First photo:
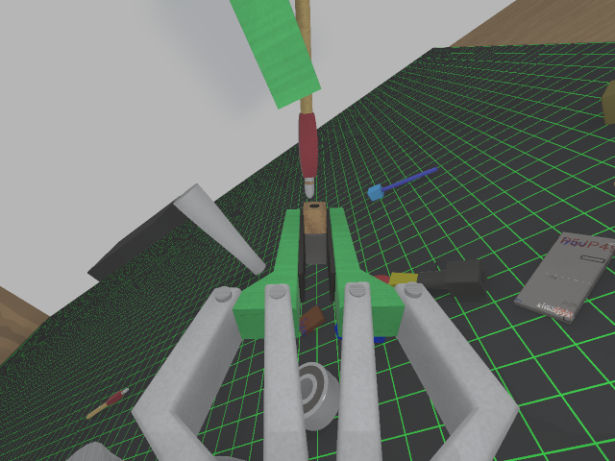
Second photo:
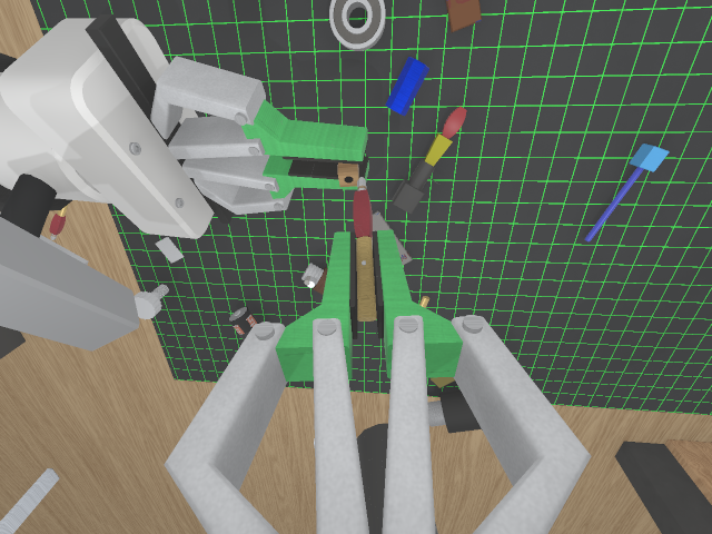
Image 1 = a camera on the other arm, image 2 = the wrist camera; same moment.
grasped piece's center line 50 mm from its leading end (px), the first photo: (304, 47)
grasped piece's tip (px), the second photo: (361, 178)
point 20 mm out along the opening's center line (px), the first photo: (312, 152)
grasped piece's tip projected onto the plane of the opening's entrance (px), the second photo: (361, 175)
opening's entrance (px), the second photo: (348, 179)
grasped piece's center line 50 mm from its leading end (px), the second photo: (365, 286)
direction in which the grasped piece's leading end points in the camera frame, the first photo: [0.04, 0.89, 0.45]
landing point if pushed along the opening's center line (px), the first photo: (310, 200)
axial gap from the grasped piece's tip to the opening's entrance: 1.4 mm
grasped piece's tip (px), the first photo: (309, 197)
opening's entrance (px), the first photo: (314, 205)
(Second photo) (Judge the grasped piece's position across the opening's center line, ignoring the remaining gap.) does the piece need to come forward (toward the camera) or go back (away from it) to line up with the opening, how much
back, 2.1 mm
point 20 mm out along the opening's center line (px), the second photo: (349, 217)
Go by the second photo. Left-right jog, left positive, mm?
5.4 mm
